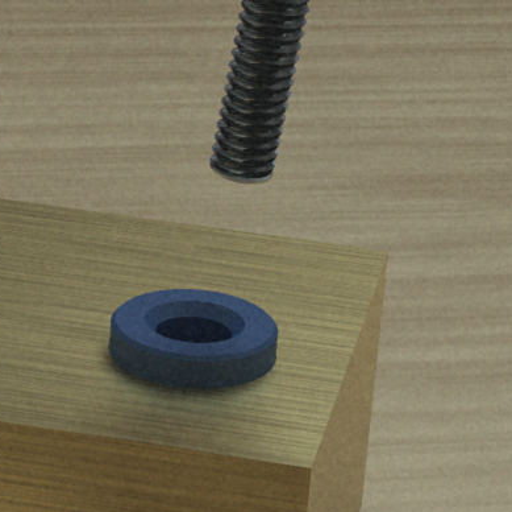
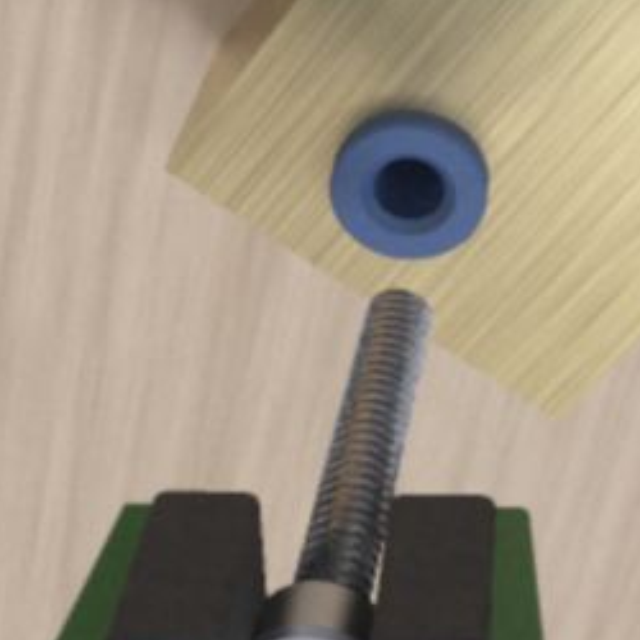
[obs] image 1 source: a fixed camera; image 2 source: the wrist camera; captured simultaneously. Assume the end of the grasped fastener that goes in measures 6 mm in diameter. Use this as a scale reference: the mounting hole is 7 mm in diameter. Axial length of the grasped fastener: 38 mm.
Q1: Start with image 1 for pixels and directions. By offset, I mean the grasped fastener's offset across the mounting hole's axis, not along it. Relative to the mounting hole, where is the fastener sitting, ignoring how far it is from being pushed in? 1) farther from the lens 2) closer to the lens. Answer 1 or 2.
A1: 1
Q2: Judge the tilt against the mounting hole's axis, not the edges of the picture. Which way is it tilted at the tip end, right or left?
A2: left
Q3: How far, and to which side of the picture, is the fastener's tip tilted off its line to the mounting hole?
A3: 7° to the left
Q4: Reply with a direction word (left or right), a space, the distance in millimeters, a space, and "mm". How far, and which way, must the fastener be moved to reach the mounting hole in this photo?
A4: left 3 mm
